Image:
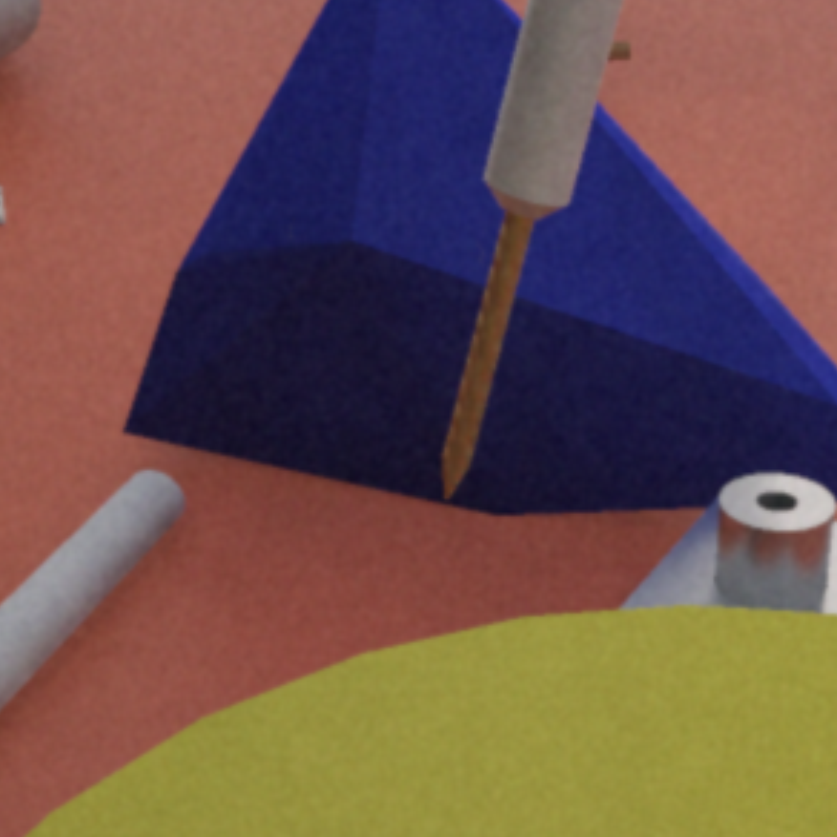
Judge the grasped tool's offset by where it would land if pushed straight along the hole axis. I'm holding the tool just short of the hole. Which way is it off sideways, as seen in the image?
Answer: Left.
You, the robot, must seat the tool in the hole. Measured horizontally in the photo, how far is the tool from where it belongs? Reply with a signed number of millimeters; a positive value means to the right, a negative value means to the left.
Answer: -30.1 mm
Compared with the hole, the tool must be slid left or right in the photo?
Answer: Right
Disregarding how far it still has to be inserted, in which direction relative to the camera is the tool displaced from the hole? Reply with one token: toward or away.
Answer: toward
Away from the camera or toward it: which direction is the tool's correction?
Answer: Away from the camera.
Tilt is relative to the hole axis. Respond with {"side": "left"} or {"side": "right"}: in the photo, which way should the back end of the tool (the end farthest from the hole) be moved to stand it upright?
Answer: {"side": "left"}
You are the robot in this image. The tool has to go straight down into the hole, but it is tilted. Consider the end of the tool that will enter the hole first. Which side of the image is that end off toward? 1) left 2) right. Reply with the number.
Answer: 1
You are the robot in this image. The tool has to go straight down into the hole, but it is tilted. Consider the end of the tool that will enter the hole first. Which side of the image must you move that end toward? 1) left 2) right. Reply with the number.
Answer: 2
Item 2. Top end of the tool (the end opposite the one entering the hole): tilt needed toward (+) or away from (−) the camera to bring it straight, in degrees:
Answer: 6°
